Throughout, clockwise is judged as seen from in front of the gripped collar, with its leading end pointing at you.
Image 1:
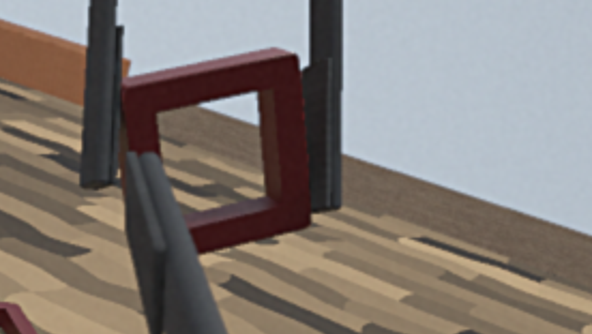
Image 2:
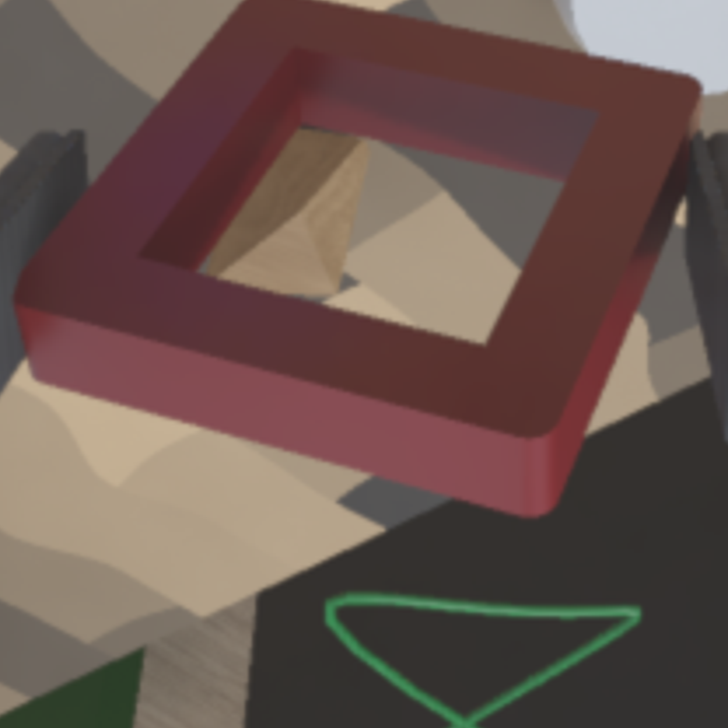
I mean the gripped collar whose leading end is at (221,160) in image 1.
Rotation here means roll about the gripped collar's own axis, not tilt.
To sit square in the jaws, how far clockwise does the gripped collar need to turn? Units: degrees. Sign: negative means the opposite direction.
19
